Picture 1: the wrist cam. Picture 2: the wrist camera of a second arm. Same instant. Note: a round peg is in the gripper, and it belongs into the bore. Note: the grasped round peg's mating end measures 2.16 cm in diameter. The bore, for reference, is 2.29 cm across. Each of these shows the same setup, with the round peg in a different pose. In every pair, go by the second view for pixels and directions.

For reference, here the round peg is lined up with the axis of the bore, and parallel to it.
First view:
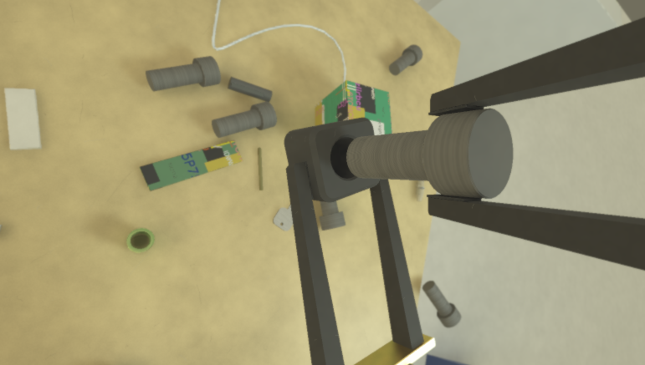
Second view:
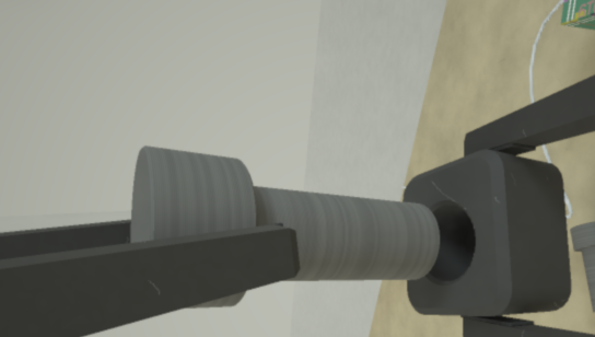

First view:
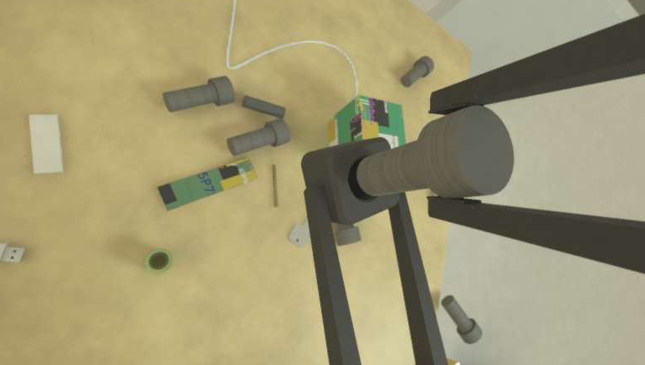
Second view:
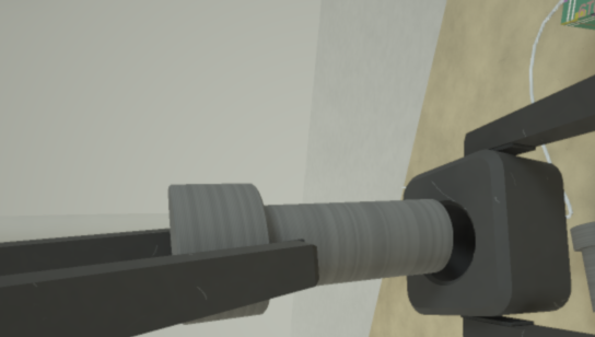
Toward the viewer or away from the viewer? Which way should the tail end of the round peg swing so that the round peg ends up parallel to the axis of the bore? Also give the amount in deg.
8° toward
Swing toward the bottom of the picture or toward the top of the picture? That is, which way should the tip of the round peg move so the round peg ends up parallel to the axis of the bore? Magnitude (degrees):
6° down
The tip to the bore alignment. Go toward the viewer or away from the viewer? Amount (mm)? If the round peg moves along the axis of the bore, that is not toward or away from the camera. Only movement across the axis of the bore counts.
1 mm toward
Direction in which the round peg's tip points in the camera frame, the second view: [0.91, -0.09, 0.40]
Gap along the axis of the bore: 4 mm

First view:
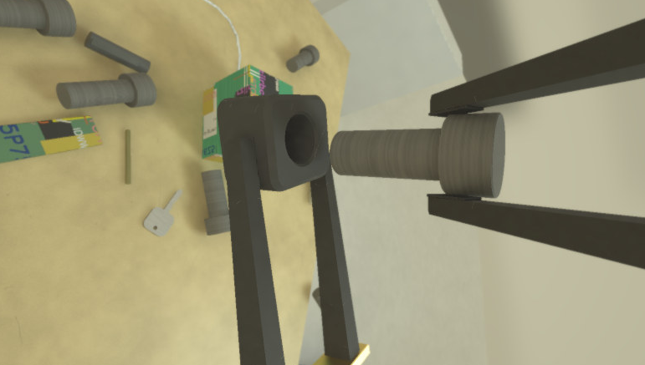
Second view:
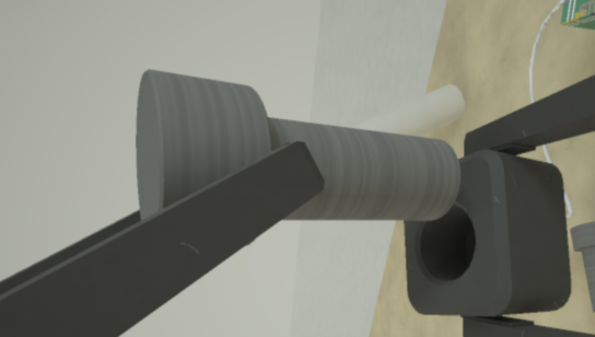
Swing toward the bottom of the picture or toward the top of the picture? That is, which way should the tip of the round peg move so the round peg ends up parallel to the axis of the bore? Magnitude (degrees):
4° down
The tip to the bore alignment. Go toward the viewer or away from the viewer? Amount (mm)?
4 mm away
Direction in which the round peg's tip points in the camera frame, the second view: [0.85, -0.05, 0.52]
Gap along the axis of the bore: 11 mm

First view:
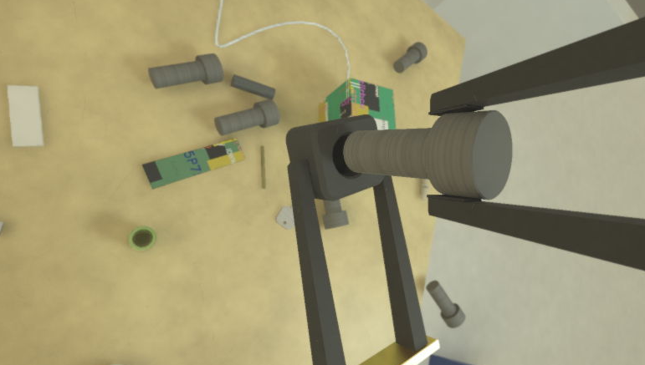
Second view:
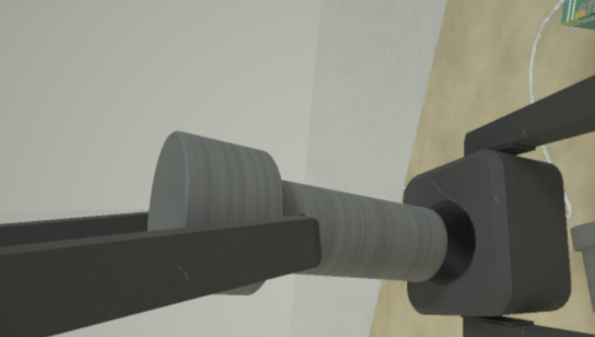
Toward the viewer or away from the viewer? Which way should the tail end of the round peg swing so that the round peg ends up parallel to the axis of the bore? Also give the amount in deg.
3° away
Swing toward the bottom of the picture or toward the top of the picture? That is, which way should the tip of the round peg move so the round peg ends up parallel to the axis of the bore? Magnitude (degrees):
4° up
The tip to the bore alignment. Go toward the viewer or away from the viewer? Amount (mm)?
2 mm toward
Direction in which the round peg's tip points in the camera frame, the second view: [0.82, 0.07, 0.57]
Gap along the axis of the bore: 8 mm
